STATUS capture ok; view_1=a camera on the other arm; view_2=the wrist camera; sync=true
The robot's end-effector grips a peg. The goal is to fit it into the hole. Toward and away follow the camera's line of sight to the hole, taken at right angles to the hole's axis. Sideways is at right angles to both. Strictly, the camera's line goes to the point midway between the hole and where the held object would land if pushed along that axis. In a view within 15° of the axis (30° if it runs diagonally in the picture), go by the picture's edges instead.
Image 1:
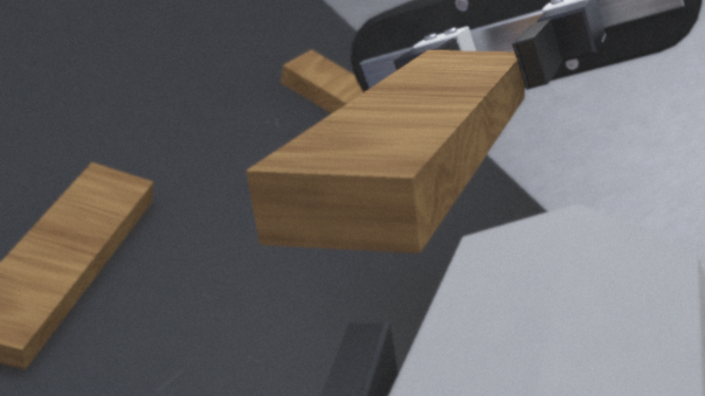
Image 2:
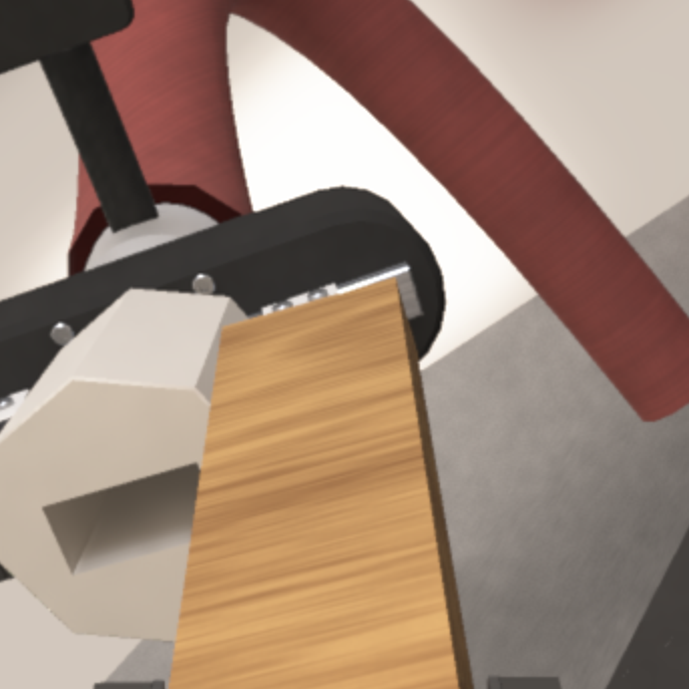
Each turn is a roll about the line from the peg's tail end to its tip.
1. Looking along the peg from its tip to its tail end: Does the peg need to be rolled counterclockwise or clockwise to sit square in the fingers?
Counterclockwise
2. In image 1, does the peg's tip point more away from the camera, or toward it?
Toward
